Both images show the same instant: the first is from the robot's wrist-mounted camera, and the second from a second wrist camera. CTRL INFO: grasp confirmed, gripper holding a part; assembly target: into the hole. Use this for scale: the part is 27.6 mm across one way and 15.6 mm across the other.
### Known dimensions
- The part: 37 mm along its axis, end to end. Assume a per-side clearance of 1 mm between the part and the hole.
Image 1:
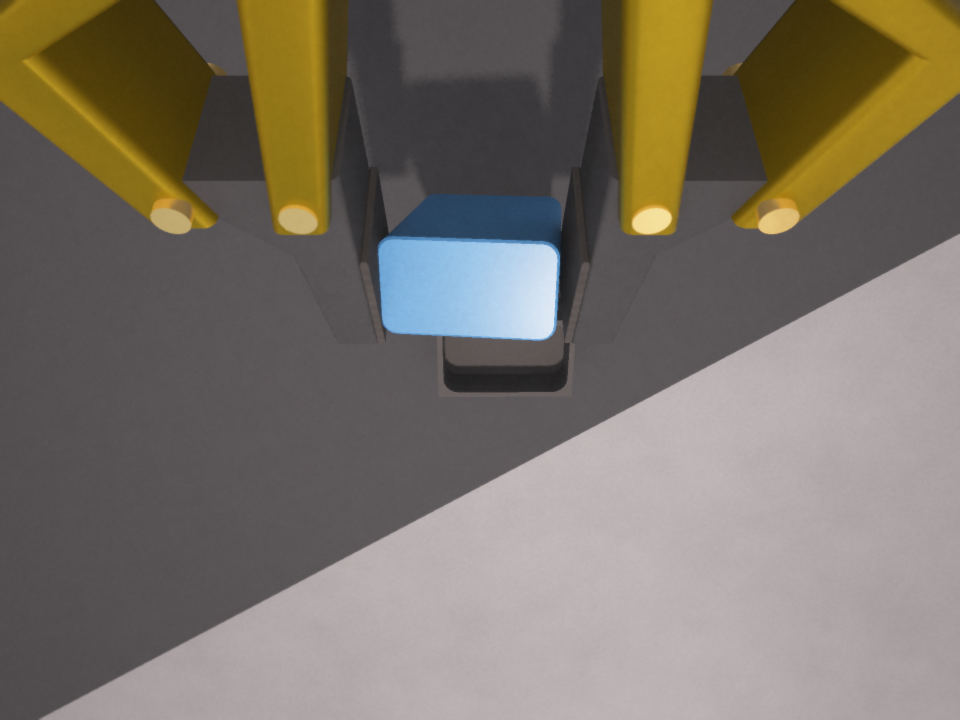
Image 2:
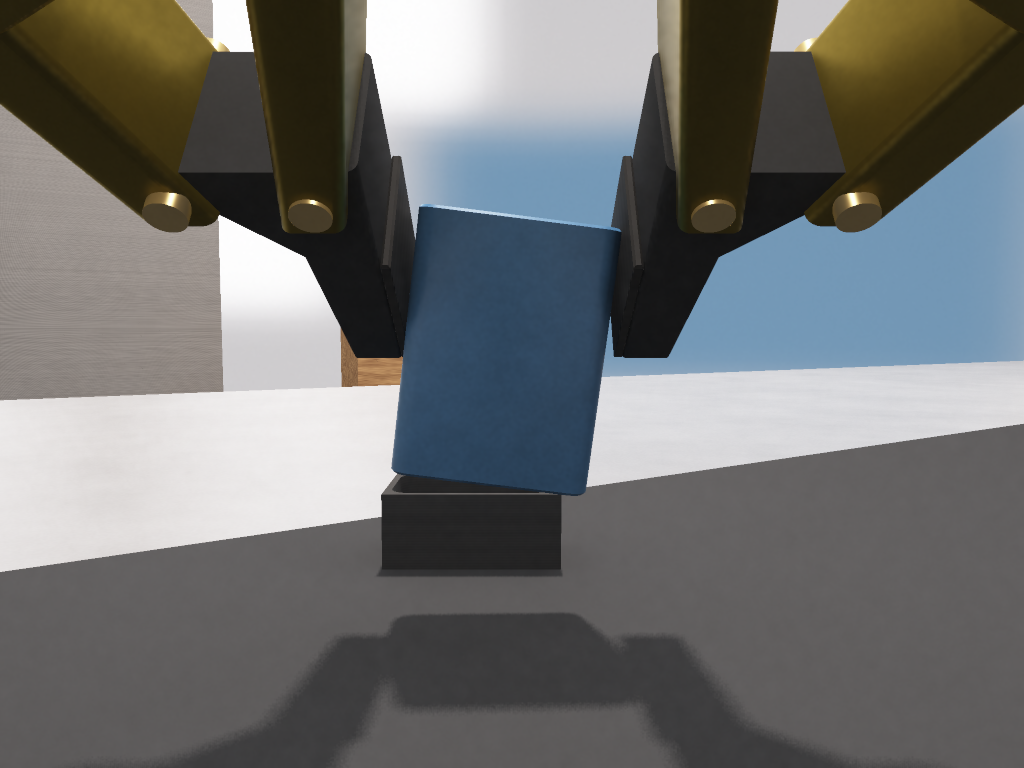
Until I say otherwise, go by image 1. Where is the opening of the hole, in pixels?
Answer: (505, 359)
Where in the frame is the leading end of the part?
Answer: (491, 234)
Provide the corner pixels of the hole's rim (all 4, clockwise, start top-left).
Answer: (441, 325), (571, 325), (566, 392), (443, 392)
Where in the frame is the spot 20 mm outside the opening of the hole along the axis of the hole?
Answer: (509, 403)
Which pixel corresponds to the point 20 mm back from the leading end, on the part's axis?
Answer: (479, 260)
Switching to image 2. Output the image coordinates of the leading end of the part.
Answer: (489, 472)
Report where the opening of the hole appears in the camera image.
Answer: (473, 483)
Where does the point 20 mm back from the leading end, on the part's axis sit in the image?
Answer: (506, 338)
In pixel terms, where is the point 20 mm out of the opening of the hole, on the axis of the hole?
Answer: (473, 378)
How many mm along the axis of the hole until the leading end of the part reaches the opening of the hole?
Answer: 8 mm
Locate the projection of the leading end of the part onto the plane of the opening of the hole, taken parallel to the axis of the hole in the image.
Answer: (489, 527)
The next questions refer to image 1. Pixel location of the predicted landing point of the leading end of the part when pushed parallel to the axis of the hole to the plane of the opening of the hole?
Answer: (490, 223)
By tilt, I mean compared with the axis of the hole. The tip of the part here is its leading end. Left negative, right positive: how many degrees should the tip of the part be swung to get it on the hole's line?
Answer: -7°
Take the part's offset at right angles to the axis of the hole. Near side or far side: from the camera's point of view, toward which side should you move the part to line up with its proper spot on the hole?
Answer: Far side
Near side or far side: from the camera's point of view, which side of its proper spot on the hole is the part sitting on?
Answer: Near side
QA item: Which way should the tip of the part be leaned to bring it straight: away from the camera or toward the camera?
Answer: The tip should be leaned 4° toward the camera.
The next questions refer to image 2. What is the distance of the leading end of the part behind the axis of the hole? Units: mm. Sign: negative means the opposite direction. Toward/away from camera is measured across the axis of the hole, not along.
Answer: -33
